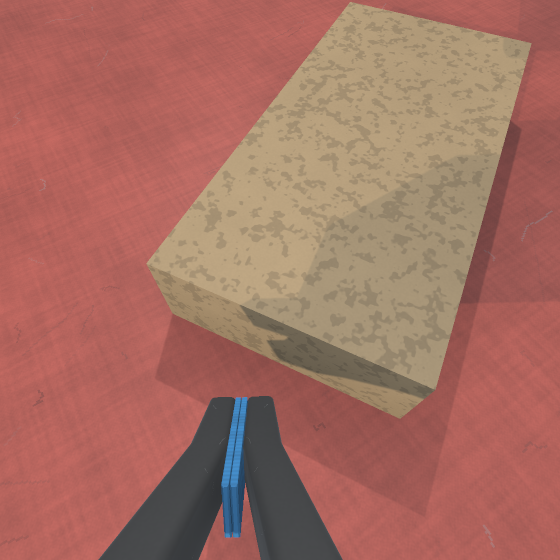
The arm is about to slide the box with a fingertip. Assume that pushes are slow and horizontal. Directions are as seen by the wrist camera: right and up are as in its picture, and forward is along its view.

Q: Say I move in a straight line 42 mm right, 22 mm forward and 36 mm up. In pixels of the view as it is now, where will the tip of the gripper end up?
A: (373, 288)

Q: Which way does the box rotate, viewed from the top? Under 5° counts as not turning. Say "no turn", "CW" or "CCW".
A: CCW

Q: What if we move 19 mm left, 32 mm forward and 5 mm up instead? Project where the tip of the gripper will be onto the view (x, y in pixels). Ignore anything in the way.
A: (198, 372)

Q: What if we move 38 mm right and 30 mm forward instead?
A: (355, 388)

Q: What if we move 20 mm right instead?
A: (314, 417)
